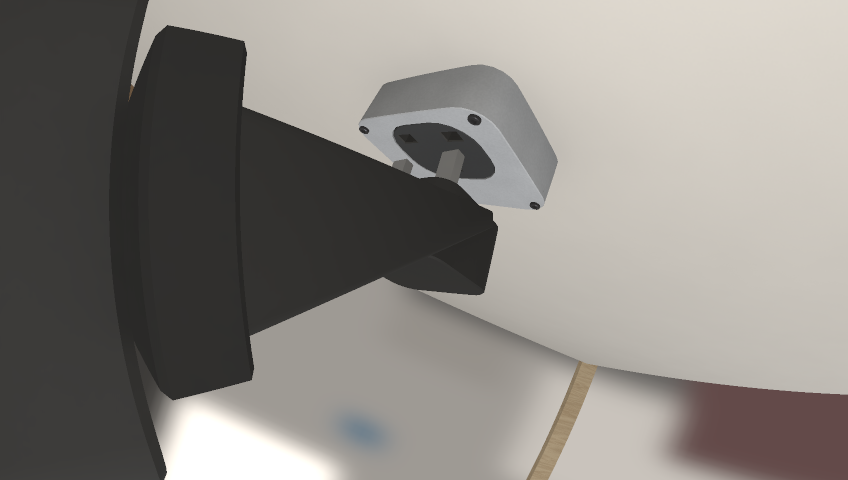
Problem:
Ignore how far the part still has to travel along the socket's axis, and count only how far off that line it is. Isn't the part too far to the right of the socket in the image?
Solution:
Yes
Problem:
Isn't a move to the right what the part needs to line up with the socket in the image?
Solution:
No
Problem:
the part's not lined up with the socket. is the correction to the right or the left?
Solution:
to the left
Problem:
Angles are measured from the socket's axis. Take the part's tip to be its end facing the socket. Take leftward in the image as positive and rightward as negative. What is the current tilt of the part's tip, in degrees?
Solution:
8°
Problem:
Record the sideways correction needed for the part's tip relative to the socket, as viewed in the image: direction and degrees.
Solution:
Right, 8°
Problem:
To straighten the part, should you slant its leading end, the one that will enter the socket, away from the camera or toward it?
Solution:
toward
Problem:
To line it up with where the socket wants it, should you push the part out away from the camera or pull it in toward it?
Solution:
Push out
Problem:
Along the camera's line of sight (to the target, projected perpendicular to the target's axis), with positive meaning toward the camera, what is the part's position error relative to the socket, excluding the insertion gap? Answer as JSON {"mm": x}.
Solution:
{"mm": 3.4}
